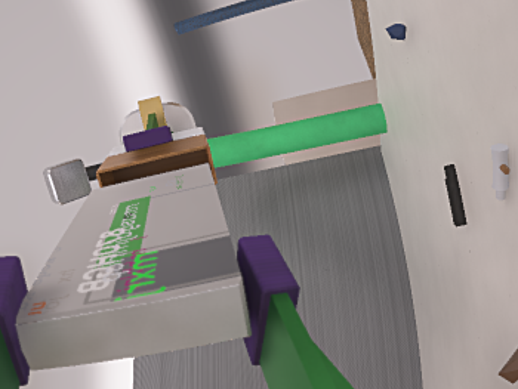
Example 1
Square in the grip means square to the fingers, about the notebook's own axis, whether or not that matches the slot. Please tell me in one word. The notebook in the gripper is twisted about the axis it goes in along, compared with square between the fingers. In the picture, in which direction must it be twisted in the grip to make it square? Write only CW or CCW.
CW
